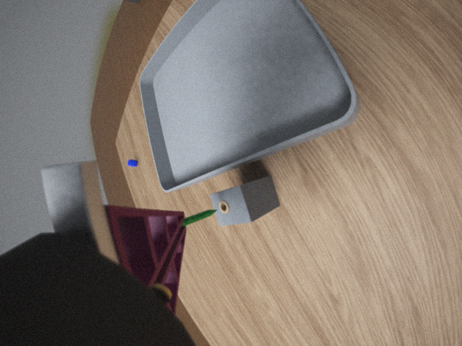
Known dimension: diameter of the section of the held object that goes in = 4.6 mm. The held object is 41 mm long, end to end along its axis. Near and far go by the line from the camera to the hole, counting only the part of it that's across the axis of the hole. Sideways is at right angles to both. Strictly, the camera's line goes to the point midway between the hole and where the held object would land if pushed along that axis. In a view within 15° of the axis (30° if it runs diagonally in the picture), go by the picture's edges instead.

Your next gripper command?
It's lined up and straight, so push it straight in.
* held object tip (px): (216, 209)
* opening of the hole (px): (223, 207)
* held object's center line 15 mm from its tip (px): (200, 216)
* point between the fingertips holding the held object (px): (182, 221)
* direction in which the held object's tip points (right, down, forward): [0.67, -0.15, 0.72]
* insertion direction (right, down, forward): [0.67, -0.16, 0.73]
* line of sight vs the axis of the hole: 48°
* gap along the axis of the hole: 6.5 mm
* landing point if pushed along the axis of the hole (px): (223, 207)
